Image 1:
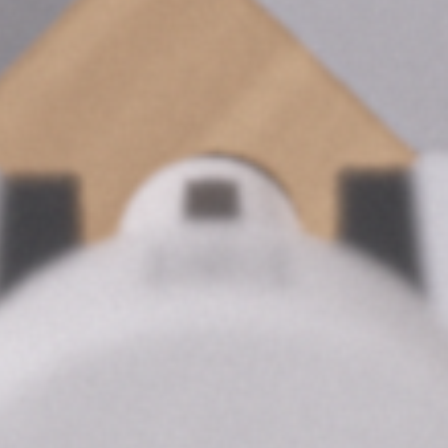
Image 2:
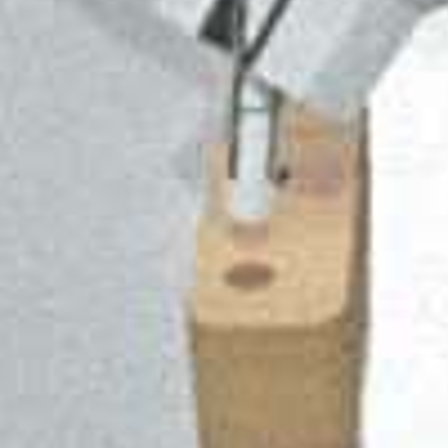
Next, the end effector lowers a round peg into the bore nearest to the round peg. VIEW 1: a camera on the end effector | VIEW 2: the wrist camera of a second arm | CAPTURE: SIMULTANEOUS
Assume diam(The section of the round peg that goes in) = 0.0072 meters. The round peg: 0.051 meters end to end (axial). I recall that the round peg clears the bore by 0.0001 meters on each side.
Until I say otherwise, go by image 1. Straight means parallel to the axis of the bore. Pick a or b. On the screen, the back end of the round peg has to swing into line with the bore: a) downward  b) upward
b
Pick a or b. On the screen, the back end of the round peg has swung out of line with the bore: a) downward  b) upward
a
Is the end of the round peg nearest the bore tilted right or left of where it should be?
right
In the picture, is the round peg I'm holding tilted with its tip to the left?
No
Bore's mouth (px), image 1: x=218, y=236
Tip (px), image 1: x=210, y=248
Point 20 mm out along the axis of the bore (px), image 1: x=260, y=260
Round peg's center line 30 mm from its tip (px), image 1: x=213, y=423
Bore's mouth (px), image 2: x=250, y=275
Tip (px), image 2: x=249, y=207
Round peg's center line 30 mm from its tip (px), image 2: x=262, y=16
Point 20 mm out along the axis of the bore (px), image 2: x=240, y=158
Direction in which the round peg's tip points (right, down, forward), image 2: [-0.11, 0.83, 0.55]
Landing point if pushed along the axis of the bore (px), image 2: x=255, y=279
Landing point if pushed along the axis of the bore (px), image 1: x=189, y=234
